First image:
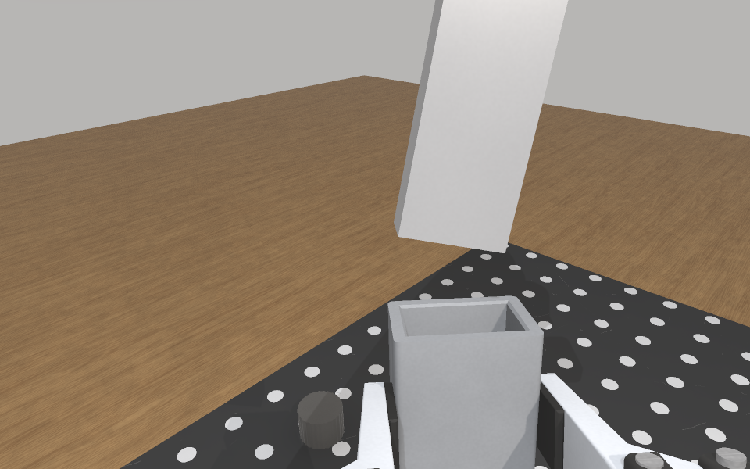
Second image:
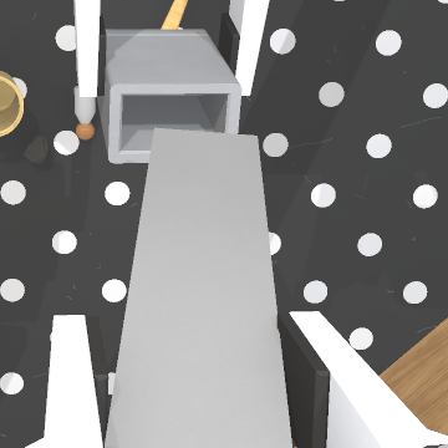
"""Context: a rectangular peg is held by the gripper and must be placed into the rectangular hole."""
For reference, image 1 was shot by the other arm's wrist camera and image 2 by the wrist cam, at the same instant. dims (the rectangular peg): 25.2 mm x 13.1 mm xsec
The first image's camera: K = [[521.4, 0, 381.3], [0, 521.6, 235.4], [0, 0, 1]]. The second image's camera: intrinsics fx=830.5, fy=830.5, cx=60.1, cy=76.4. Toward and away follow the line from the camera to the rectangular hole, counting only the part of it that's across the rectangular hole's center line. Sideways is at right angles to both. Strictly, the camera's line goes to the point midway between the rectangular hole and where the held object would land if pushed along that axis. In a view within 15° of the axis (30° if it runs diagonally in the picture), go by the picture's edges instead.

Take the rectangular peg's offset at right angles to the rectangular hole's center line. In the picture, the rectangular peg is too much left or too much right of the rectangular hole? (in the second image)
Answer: Too much right
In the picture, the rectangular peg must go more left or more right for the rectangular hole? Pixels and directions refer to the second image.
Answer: More left
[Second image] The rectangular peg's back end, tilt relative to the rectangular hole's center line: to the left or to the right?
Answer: left
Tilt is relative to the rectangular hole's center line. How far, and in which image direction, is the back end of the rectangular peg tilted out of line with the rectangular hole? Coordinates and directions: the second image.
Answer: 11° to the left
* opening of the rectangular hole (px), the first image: (460, 317)
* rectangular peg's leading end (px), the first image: (447, 237)
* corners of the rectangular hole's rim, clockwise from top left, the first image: (401, 306), (506, 301), (526, 329), (407, 335)
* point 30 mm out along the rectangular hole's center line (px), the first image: (462, 201)
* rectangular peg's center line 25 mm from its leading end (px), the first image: (469, 133)
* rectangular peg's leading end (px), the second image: (203, 155)
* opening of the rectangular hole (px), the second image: (174, 124)
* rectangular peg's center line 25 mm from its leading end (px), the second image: (202, 206)
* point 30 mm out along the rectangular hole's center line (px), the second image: (194, 175)
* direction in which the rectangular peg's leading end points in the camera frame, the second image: [0.17, -0.36, 0.92]
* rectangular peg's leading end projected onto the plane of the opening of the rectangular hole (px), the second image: (188, 120)
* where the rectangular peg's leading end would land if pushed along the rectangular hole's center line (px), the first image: (446, 319)
